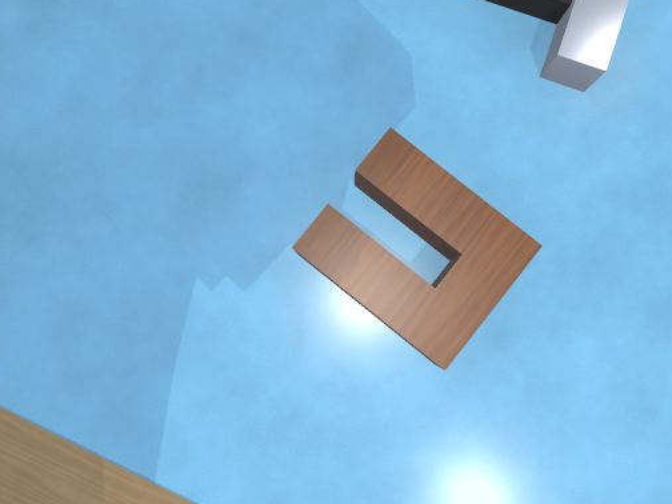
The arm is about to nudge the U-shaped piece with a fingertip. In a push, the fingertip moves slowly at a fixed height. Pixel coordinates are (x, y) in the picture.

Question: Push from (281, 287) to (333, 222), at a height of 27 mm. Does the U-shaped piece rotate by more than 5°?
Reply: Yes
